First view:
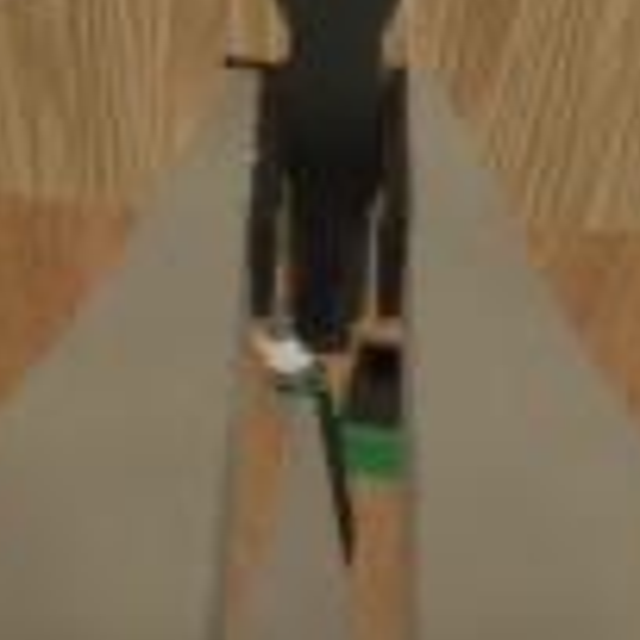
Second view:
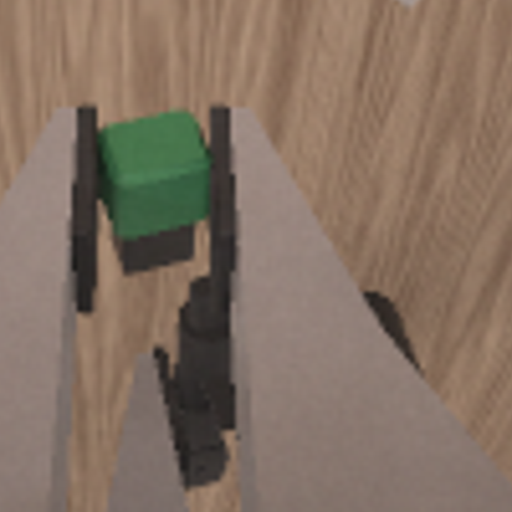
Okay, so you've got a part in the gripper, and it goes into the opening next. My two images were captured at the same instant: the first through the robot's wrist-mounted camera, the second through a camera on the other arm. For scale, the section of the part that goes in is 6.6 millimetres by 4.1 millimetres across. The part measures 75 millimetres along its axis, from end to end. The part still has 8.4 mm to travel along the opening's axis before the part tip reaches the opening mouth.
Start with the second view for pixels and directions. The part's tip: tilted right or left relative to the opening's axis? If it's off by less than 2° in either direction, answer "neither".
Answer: neither

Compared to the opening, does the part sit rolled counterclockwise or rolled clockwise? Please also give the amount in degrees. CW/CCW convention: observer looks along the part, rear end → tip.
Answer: Can't tell exactly from this view: probably between 9° clockwise and 23° counterclockwise. A closer look or another angle would help.

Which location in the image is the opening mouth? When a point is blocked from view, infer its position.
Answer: [151, 248]

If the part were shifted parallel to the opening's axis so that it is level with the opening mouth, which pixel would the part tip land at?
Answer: [216, 252]

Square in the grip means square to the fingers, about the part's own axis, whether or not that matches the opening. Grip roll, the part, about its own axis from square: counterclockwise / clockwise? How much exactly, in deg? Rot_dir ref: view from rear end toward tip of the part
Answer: Can't tell exactly from this view: somewhere between 20° clockwise and 11° counterclockwise. A closer look or another angle would help.

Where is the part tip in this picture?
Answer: [213, 283]

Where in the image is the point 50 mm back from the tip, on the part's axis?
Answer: [198, 427]

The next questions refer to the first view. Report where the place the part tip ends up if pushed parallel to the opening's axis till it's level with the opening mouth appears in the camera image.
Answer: [323, 377]

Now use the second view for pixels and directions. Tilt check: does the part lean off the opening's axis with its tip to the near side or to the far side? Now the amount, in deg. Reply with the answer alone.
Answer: 0°

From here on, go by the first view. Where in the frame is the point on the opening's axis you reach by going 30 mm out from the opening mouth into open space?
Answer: [408, 227]

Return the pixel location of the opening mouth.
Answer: [393, 364]

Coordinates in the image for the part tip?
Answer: [324, 342]

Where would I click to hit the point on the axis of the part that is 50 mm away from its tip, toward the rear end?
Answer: [334, 68]

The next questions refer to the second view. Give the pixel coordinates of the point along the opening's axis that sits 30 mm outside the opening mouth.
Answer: [148, 350]
